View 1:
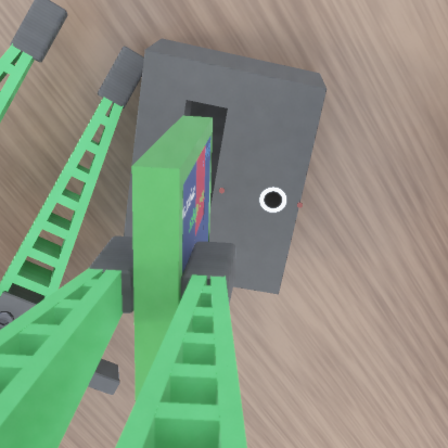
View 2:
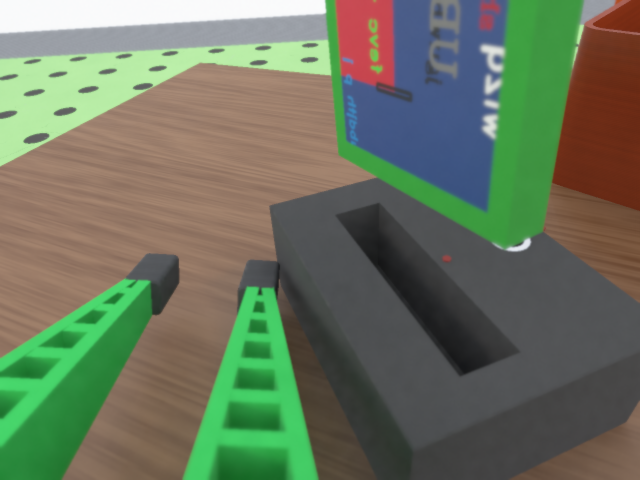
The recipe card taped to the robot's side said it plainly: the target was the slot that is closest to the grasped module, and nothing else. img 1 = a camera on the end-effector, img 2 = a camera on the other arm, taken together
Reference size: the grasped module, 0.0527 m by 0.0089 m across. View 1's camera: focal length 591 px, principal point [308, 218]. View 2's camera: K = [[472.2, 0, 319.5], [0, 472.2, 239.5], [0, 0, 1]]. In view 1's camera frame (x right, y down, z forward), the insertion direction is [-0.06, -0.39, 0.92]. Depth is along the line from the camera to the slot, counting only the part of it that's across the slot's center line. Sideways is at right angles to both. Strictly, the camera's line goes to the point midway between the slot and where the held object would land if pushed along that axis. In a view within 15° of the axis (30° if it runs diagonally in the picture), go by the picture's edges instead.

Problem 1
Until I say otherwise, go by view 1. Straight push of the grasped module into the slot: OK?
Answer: No. Tilt the grasped module's back end 5° away from the viewer, pivoting on its leading end. Twist it 8° clockwise, as seen from its back end. Shift the grasped module 2 mm to the left and 3 mm away from the viewer. Then slide it straight in.
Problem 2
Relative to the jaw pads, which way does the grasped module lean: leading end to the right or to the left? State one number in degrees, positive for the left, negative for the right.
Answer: 2
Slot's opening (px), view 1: [194, 185]
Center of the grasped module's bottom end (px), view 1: [196, 201]
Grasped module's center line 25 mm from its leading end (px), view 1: [185, 226]
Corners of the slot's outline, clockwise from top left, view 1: [186, 99], [227, 108], [201, 261], [163, 254]
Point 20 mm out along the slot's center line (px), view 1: [186, 206]
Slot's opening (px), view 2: [411, 271]
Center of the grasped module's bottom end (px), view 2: [421, 186]
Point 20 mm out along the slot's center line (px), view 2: [417, 197]
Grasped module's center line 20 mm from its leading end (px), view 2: [422, 90]
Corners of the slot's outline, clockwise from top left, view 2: [334, 214], [379, 202], [521, 352], [459, 376]
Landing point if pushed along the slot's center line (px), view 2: [414, 261]
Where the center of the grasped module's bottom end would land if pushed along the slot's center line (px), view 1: [203, 179]
